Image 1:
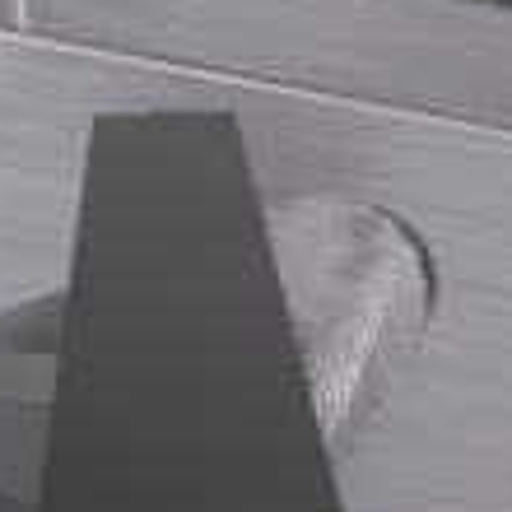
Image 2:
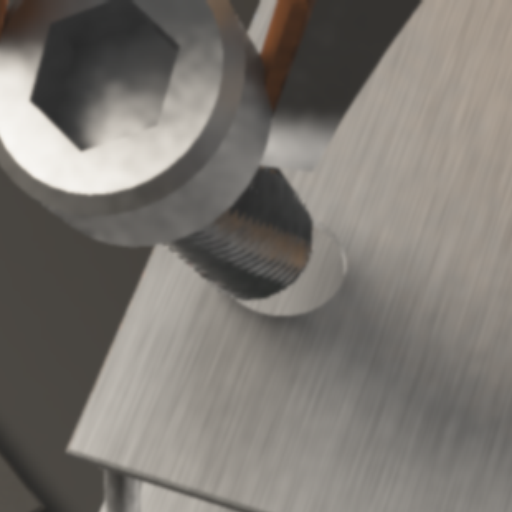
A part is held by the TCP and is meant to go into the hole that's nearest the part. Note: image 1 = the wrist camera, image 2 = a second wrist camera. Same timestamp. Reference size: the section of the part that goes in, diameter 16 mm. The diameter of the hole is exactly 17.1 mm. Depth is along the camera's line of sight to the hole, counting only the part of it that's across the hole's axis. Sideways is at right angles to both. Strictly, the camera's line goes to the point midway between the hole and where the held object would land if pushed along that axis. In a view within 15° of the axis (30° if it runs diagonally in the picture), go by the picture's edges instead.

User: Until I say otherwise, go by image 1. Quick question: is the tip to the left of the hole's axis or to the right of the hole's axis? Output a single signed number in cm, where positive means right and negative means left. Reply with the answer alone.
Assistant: 0.0

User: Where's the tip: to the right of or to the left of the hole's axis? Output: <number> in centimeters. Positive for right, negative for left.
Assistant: 0.0

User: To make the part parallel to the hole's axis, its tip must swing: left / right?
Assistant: left

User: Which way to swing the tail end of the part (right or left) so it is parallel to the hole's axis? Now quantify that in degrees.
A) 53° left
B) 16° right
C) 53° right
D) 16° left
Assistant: B

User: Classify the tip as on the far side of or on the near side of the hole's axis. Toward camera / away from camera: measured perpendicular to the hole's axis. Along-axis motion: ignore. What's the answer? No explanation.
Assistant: near side

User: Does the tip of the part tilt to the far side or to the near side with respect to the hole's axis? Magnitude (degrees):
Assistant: 22° to the far side

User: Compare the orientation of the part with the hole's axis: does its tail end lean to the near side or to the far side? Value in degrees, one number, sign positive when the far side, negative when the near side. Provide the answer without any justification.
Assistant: -22
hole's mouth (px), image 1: [336, 297]
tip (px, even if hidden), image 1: [331, 293]
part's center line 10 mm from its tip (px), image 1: [302, 324]
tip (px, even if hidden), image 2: [254, 242]
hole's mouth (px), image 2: [281, 261]
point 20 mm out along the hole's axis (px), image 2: [294, 166]
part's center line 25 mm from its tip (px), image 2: [211, 193]
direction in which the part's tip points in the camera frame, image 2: [0.35, 0.07, 0.93]
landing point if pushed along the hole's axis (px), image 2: [251, 270]
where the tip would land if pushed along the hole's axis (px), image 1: [316, 256]

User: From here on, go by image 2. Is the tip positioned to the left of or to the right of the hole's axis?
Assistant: left

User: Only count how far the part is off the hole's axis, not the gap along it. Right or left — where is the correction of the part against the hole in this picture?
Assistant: Right
